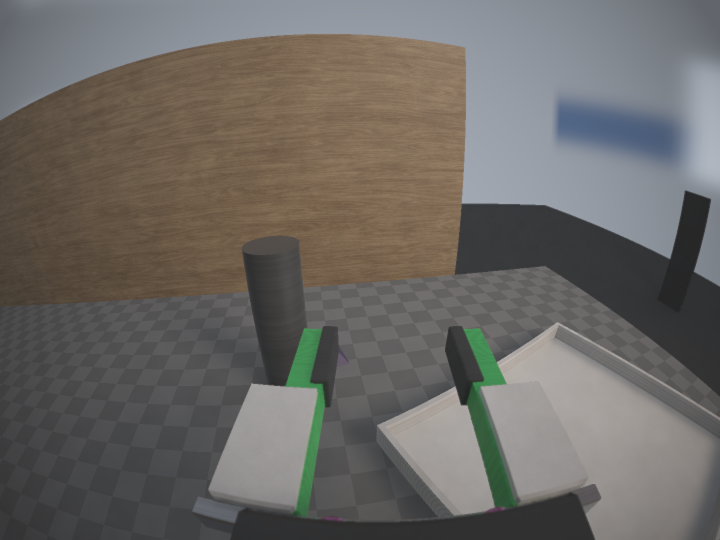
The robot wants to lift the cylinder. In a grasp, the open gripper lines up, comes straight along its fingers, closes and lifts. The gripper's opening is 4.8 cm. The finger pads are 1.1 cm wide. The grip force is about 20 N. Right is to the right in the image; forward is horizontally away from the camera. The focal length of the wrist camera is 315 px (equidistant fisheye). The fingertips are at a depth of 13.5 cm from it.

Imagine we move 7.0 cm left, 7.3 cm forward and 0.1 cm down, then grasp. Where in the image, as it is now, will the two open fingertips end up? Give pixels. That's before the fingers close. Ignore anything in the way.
[242, 274] and [310, 274]

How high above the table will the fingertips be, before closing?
9.4 cm

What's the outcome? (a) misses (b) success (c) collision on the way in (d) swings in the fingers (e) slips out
b

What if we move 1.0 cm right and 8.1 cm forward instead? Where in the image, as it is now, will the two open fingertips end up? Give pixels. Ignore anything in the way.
[361, 267] and [432, 267]

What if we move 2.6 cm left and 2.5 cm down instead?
[287, 378] and [385, 381]
